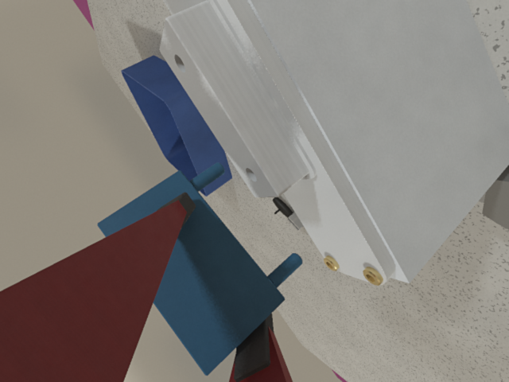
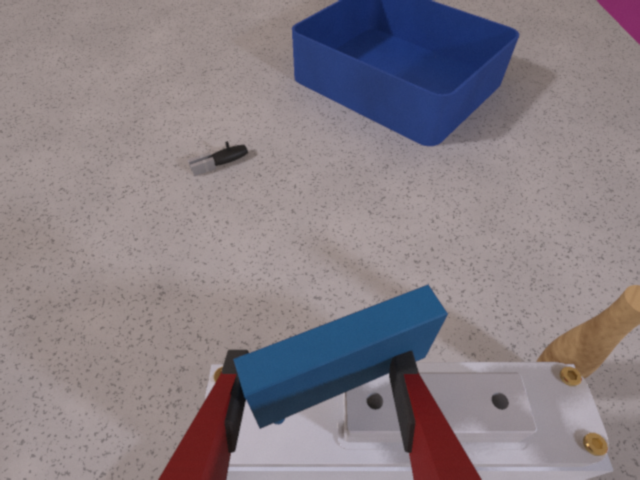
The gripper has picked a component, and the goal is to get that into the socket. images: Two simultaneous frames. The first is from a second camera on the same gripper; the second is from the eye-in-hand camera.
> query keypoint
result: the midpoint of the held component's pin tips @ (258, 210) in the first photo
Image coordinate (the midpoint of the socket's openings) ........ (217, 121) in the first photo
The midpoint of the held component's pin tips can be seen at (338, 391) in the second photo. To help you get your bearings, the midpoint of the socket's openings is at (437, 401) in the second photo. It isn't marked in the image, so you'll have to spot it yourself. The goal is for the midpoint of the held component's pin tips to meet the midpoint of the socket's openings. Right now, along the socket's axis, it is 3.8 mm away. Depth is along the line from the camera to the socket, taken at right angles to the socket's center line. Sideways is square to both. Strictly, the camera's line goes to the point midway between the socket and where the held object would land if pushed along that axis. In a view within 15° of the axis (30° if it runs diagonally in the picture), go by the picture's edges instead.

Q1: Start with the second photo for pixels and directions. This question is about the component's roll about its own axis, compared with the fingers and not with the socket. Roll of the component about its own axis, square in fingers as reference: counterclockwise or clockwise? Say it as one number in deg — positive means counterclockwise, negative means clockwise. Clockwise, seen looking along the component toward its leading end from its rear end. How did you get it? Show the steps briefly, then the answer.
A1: Across its leading end, its midline runs from (271, 420) to (400, 364)
Square in the fingers, that would run from (267, 391) to (409, 391)
So it's rolled about 23° counterclockwise
Answer: 23
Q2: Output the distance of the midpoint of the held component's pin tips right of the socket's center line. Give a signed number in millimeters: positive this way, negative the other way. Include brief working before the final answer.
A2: Leading end at (338, 391), socket at (437, 401)
Gap along the axis ≈ 3.8 mm
Pushed straight in, it lands at (338, 395)
Its miss has a component of 94.2 px left
Scale that way ≈ 3.38 px/mm
Offset = 94.2 / 3.38 = 27.9 mm
Answer: -27.9
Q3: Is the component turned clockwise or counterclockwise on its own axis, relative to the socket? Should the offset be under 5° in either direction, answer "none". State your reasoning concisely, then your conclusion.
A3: Across its leading end, its midline runs from (271, 420) to (400, 364)
Matched to the socket, that would run from (267, 391) to (409, 391)
So it's rolled about 23° counterclockwise
Answer: counterclockwise
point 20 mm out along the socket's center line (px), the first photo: (160, 156)
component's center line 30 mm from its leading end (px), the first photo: (181, 271)
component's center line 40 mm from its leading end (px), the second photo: (344, 335)
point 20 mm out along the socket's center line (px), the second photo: (453, 378)
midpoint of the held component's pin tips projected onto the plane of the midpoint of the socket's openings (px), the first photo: (267, 203)
